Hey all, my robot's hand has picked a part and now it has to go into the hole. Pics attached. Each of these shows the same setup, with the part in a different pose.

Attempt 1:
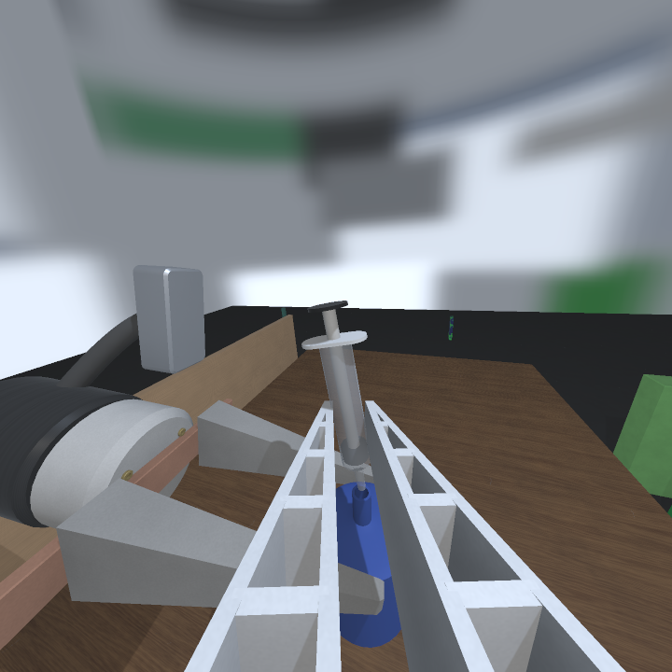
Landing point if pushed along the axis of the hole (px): [362, 490]

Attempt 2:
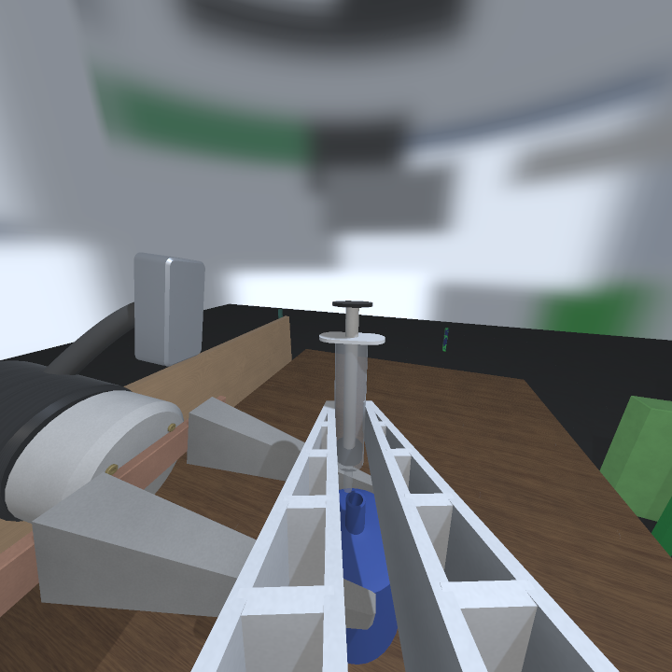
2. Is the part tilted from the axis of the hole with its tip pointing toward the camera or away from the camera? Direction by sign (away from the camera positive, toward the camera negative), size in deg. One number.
0
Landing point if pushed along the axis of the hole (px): [347, 491]

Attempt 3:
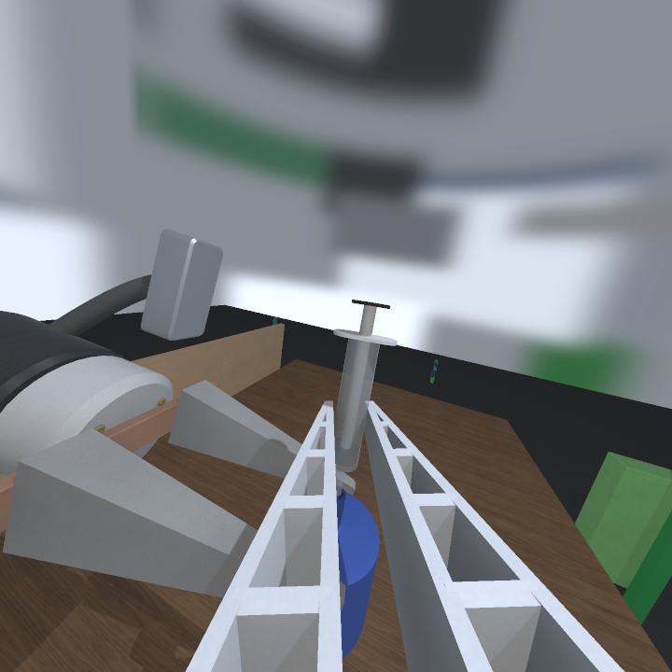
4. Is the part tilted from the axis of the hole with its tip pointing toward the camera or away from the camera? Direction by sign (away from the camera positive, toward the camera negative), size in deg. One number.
0
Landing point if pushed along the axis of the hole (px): [336, 493]

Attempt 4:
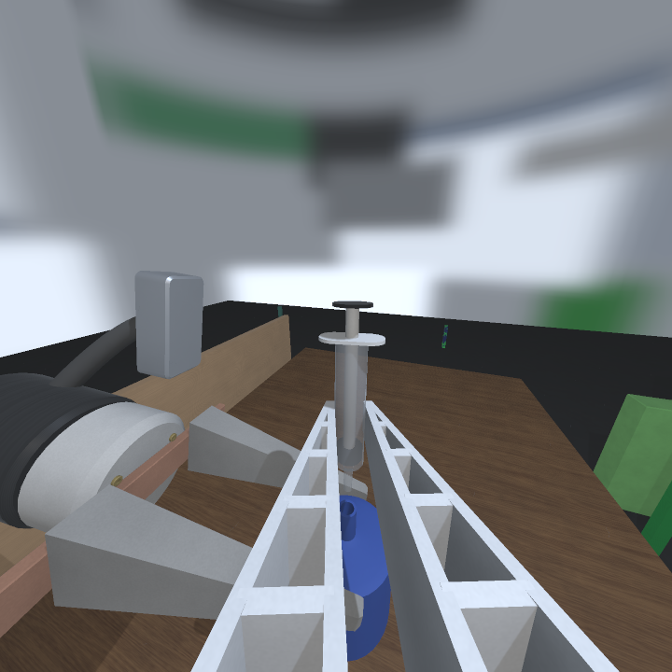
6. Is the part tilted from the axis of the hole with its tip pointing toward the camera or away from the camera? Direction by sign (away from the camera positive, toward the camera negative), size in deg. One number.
0
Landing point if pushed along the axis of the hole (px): [347, 508]
